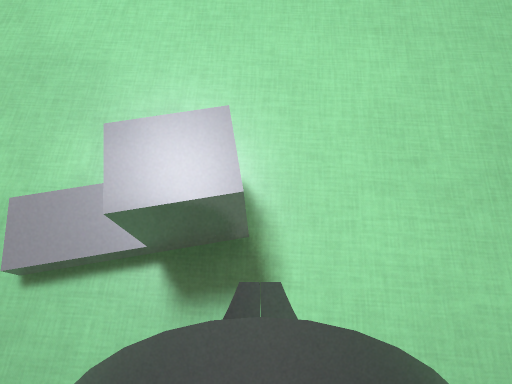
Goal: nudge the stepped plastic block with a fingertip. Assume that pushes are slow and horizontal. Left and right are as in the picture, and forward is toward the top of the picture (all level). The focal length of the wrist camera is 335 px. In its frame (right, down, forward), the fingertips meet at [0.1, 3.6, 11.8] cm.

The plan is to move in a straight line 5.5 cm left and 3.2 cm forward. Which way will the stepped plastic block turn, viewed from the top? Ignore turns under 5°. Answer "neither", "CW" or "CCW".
CW

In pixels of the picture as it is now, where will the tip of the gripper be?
[117, 209]

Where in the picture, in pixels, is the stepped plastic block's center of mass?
[160, 198]
